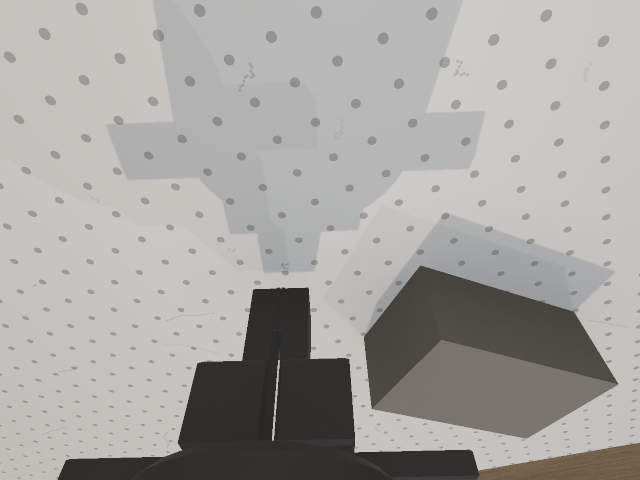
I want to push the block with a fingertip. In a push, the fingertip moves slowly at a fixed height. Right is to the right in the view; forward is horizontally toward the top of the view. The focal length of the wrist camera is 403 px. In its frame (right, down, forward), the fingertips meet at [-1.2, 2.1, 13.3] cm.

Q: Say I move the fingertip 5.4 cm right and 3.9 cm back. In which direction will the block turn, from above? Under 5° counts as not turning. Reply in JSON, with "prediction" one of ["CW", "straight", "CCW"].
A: {"prediction": "CCW"}

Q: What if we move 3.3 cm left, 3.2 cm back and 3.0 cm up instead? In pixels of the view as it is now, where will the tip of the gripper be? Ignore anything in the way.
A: [181, 439]

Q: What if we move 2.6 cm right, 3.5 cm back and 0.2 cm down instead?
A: [356, 357]
